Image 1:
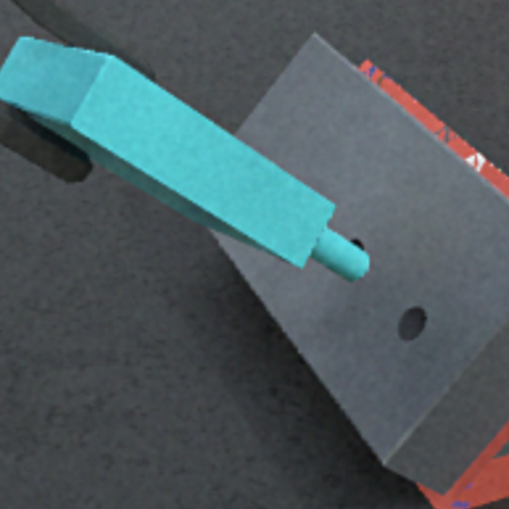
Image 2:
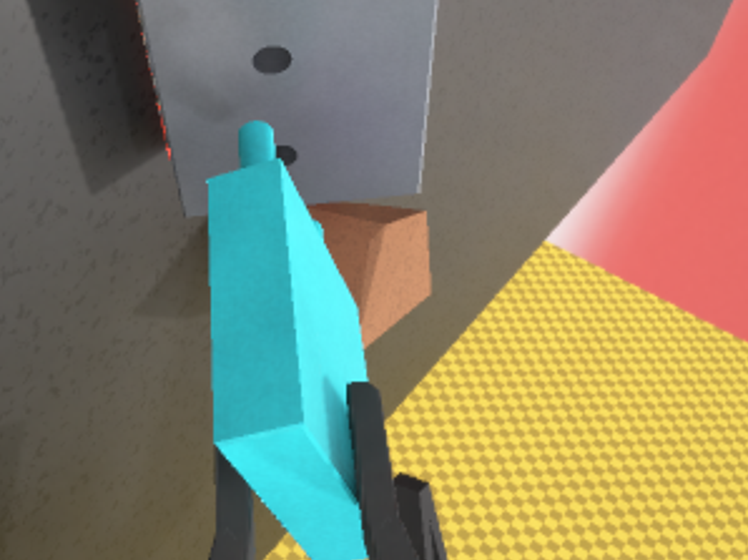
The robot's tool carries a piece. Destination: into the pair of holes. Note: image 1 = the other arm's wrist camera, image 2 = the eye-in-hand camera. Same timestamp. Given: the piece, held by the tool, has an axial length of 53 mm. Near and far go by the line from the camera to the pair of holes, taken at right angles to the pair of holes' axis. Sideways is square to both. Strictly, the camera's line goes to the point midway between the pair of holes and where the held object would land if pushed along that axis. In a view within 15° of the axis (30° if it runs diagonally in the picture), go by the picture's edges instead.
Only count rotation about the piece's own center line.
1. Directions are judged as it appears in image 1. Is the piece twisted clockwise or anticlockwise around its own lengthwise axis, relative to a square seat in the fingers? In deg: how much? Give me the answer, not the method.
Anticlockwise, 16°
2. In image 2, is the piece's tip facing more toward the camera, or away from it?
Away
